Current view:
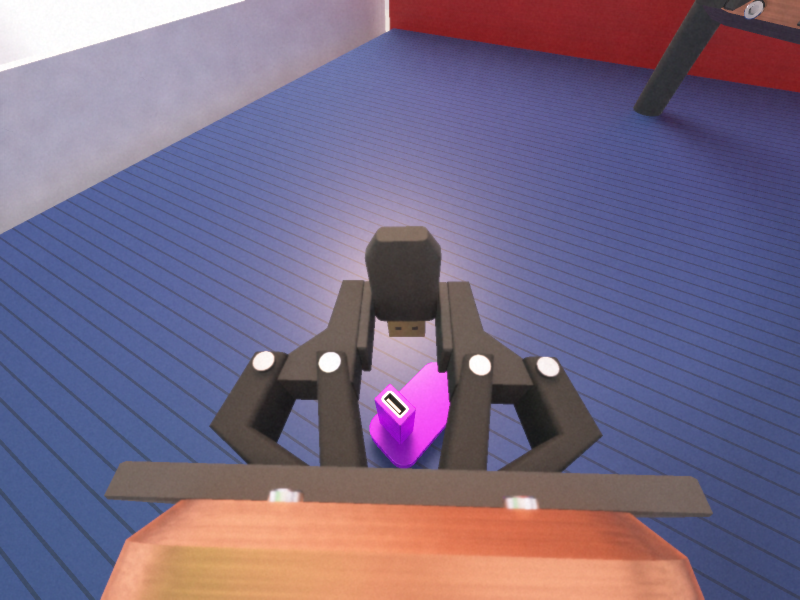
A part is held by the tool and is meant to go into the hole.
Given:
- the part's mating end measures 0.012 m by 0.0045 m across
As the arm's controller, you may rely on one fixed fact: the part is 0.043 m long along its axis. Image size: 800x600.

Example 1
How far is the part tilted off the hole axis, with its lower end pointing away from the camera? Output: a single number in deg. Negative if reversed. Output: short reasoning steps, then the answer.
If it were straight, the part would be seen about 30° from end-on
It's seen about 31° from end-on
Its tail end leans 31 - 30 = 1° further from the camera, so its lower end points nearer to the camera
So: -1
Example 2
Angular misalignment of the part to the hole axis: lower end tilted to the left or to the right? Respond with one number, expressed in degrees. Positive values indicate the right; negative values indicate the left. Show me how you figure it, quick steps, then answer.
Lower end at (407, 331)
30 mm back along its center line: (403, 271)
If it were straight, that would be at (408, 273)
The difference has a component of 4.7 px to the left
At about 3.87 px/mm, that's 4.7 / 3.87 = 1.2 mm
Its tail end leans asin(1.2 / 30) = 2° that way, so its lower end points to the right
So: +2
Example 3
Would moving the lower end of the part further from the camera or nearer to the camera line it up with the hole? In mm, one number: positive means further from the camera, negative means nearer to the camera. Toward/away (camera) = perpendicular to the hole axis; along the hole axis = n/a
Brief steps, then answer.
Lower end at (407, 331), hole at (394, 403)
Gap along the axis ≈ 71.9 mm
Pushed straight in, it lands at (405, 399)
Its miss has a component of 4.3 px further from the camera
Scale that way ≈ 1.91 px/mm
Offset = 4.3 / 1.91 = 2.3 mm
So: -2.3
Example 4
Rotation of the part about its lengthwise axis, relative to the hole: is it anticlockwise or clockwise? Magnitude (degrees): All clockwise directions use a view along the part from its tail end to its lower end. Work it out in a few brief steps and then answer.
Across its lower end, its midline runs from (389, 331) to (425, 331)
Matched to the hole, that would run from (394, 321) to (420, 342)
So it's rolled about 43° anticlockwise
So: 43° anticlockwise
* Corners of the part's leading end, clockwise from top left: (389, 325), (424, 325), (425, 337), (389, 337)
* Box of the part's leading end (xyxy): [389, 325, 425, 337]
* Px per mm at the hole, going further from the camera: 1.9
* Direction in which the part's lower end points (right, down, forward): [0.05, 0.59, 0.80]
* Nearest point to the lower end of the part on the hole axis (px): (390, 337)
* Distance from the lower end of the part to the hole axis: 6.0 mm
